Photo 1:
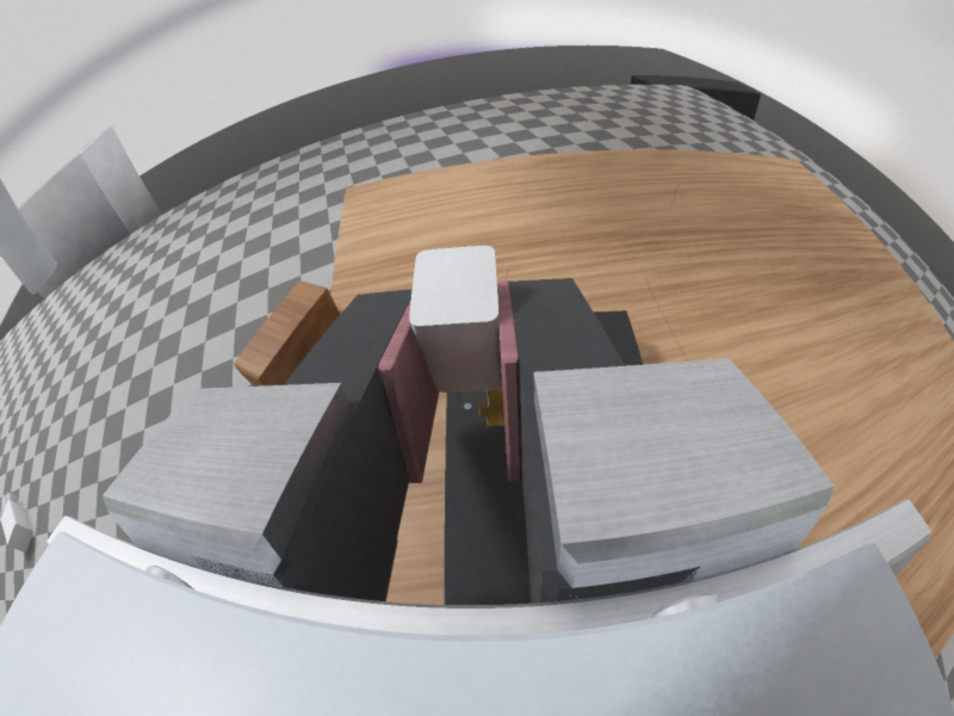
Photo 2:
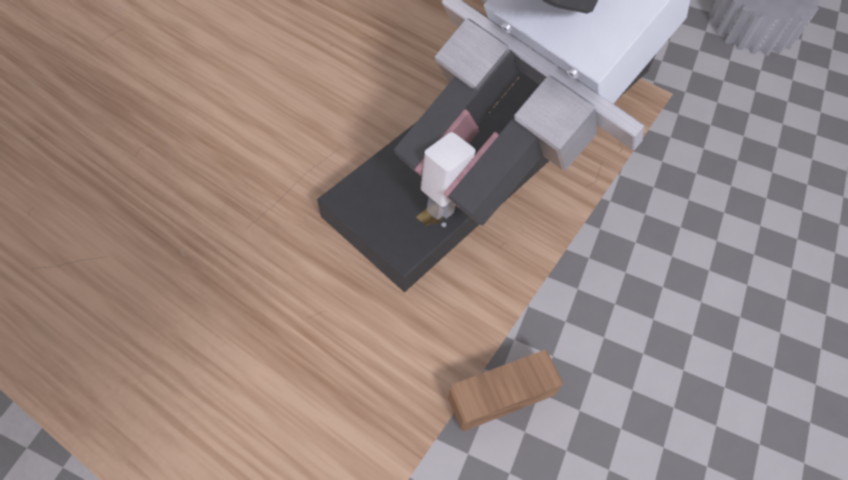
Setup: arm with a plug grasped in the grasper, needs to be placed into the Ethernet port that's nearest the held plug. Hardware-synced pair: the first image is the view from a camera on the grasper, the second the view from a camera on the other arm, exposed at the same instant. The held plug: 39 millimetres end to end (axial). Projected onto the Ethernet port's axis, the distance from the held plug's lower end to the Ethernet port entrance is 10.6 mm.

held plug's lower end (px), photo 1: (474, 388)
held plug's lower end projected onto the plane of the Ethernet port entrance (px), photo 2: (439, 220)
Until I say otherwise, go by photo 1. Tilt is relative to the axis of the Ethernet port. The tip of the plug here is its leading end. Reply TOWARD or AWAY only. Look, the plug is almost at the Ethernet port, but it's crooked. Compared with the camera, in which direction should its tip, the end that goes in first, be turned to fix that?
TOWARD
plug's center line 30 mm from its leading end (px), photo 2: (447, 166)
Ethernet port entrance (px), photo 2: (430, 213)
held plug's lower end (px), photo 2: (441, 208)
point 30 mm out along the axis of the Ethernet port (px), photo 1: (494, 338)
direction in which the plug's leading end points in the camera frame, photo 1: [0.08, 0.51, 0.86]
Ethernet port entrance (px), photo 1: (499, 405)
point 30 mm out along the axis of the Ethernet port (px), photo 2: (432, 176)
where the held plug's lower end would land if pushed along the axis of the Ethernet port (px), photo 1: (478, 407)
